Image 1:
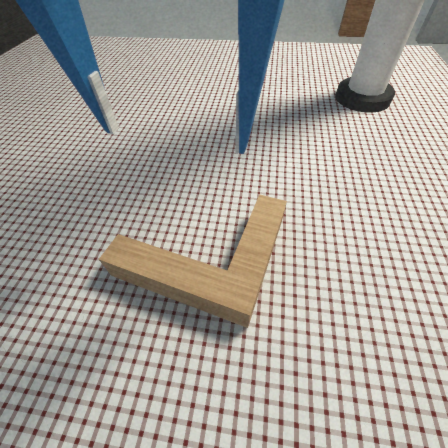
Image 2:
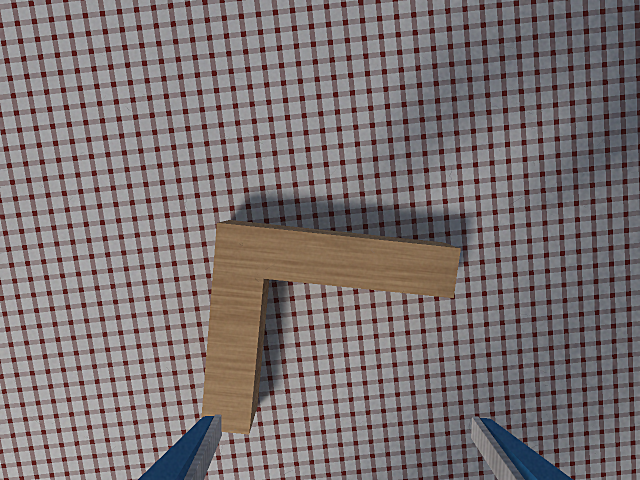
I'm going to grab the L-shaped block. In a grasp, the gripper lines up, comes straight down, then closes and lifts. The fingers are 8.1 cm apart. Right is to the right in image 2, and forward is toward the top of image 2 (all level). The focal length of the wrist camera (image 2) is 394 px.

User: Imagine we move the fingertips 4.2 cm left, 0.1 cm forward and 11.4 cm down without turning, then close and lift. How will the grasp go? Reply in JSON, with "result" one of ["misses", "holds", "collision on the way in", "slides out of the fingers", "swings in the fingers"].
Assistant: {"result": "holds"}
